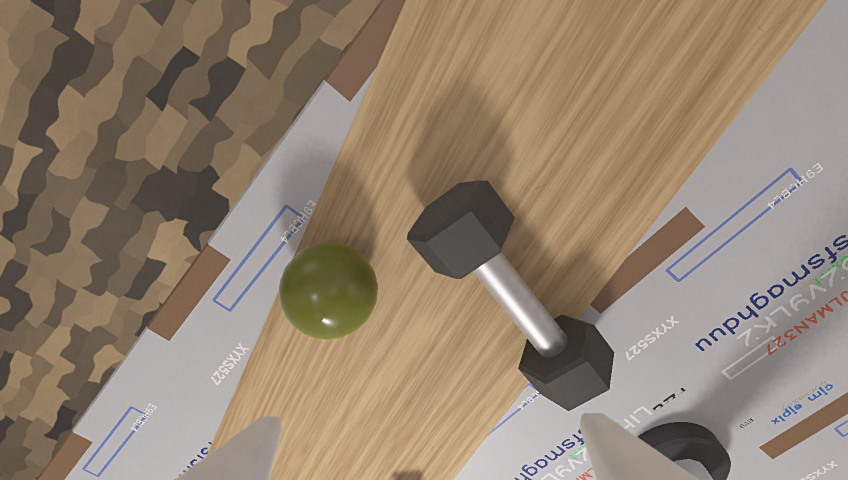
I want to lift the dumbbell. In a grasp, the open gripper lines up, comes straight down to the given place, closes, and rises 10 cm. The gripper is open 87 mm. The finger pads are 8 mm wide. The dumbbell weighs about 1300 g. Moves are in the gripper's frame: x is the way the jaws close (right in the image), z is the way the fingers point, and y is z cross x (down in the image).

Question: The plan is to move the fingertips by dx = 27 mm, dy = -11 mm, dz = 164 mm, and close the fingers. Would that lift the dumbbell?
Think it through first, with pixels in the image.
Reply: Open fingertips: (401, 205) and (540, 203)
Their height above the table: 39 mm
Way in: clear.
The fingers overlap it by 19 mm from their tips.
They meet a corner or a slope.
That's too steep for friction to hold.
Answer: No

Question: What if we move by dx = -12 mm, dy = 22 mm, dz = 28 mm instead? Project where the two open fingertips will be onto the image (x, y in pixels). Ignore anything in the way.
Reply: (281, 408) and (515, 405)

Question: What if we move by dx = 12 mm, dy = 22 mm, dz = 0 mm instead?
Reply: (328, 476) and (608, 473)

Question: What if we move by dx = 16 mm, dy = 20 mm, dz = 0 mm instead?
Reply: (341, 471) and (623, 468)
